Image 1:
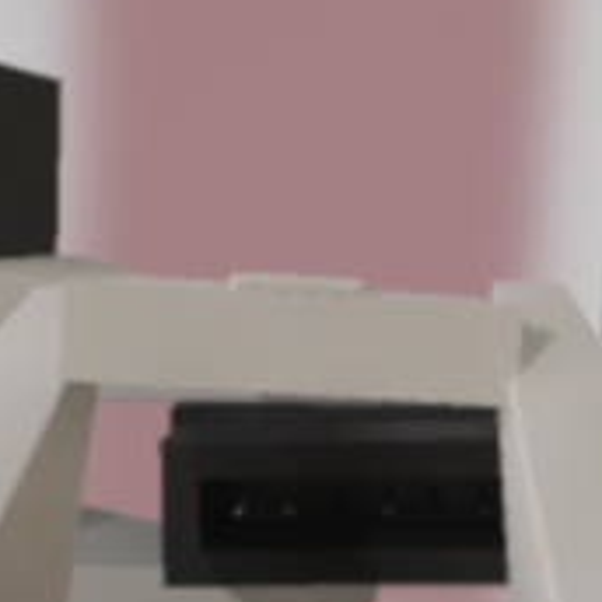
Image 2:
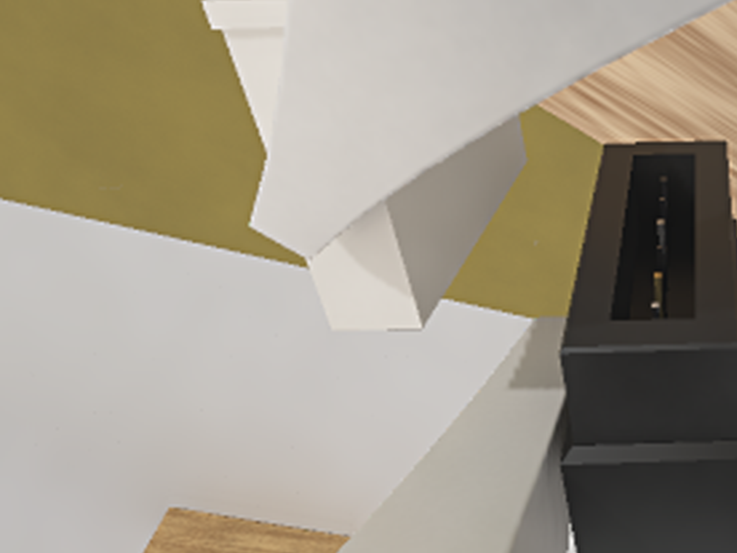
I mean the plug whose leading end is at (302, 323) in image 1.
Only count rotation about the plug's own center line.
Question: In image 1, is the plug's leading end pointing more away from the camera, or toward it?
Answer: Away
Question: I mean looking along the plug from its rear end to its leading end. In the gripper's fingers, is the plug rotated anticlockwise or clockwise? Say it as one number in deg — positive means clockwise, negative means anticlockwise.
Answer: +4
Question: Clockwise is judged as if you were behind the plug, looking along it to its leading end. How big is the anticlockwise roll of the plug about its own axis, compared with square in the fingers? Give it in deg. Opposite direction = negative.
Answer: -4
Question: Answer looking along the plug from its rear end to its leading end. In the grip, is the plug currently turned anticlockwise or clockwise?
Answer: Clockwise
